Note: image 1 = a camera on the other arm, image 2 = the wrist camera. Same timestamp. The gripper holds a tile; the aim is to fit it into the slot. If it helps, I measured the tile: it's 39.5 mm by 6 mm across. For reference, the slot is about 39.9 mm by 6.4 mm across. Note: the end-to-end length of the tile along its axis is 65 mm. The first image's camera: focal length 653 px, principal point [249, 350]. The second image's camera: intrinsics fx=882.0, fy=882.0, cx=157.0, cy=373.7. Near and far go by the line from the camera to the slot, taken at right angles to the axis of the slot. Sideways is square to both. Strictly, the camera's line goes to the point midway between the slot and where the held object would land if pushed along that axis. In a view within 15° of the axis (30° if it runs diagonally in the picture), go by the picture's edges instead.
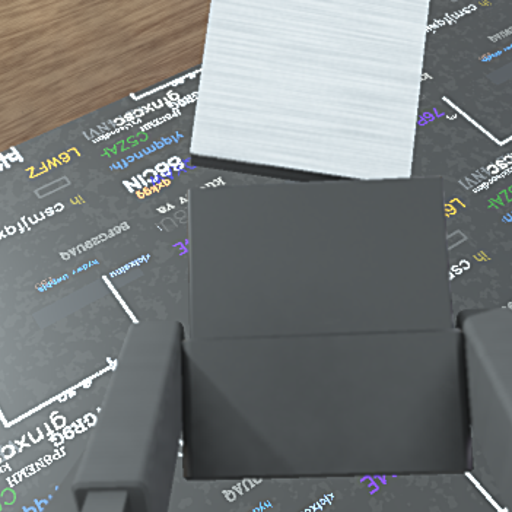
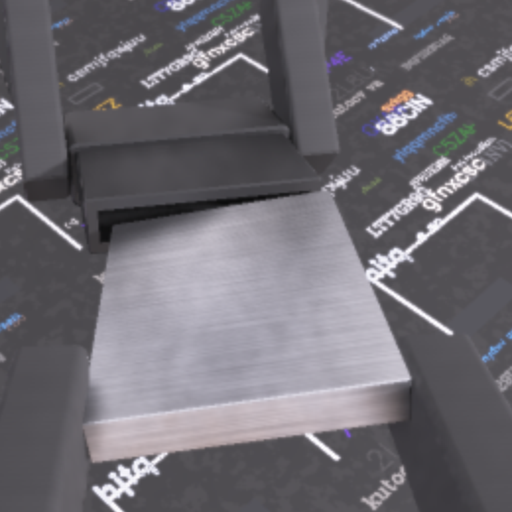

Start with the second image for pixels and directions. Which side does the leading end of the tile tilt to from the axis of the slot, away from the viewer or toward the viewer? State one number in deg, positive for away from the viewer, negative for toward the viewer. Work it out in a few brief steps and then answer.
Leading end at [222, 222]
50 mm back along its center line: [238, 361]
If it were straight, that would be at [296, 367]
The difference has a component of 28.1 px toward the viewer
At about 6.03 px/mm, that's 28.1 / 6.03 = 4.7 mm
Its rear end leans asin(4.7 / 50) = 5° that way, so its leading end points away from the viewer
So: 5
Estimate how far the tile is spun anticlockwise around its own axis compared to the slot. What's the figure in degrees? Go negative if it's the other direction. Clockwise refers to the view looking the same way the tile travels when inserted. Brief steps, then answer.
Across its leading end, its midline runs from [116, 240] to [330, 205]
Matched to the slot, that would run from [114, 226] to [330, 219]
So it's rolled about 8° anticlockwise
So: 8
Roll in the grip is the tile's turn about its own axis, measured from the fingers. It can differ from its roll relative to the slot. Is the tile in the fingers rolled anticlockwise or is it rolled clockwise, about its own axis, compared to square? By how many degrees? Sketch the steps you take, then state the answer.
Across its leading end, its midline runs from [116, 240] to [330, 205]
Square in the fingers, that would run from [114, 226] to [330, 219]
So it's rolled about 8° anticlockwise
So: 8 deg anticlockwise
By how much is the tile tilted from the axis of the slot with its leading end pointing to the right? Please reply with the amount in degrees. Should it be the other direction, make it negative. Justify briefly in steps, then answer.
Leading end at [222, 222]
50 mm back along its center line: [238, 361]
If it were straight, that would be at [296, 367]
The difference has a component of 49.1 px to the left
At about 7.44 px/mm, that's 49.1 / 7.44 = 6.6 mm
Its rear end leans asin(6.6 / 50) = 8° that way, so its leading end points to the right
So: 8
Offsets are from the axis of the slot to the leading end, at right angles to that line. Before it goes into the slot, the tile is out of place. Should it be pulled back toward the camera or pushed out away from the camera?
Pulled back
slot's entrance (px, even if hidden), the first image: [312, 192]
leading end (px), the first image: [298, 176]
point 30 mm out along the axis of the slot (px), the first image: [305, 38]
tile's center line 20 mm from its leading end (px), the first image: [311, 71]
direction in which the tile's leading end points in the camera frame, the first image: [-0.13, 0.99, -0.09]
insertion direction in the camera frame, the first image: [0.03, 0.99, -0.13]
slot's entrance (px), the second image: [205, 216]
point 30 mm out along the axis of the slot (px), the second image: [240, 290]
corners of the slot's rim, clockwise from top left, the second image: [97, 210], [310, 190], [308, 222], [99, 242]
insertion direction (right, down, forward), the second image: [-0.14, -0.54, 0.83]
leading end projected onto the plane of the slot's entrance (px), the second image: [218, 216]
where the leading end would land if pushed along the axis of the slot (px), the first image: [298, 193]
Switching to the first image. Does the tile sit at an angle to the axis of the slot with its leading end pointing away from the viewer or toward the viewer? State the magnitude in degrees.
1 deg away
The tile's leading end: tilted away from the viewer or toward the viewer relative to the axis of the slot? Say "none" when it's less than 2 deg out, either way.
none
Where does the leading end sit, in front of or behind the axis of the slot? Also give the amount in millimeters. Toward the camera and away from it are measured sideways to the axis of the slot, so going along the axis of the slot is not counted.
0.0 mm
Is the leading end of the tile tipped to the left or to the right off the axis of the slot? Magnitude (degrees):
9 deg left
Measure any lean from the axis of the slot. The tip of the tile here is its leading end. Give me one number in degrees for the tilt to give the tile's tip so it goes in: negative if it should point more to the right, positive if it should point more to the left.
-9°
